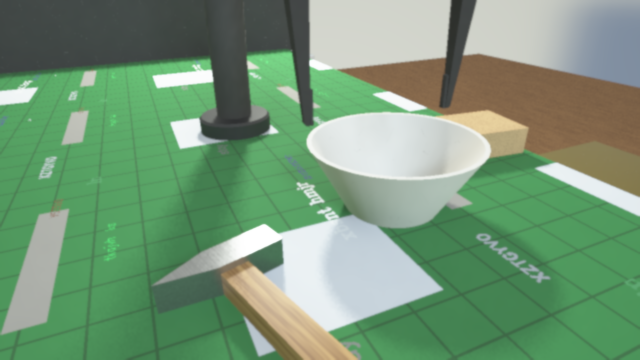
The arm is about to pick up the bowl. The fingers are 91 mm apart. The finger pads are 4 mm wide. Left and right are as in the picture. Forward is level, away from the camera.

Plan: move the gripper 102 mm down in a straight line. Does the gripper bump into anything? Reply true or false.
true
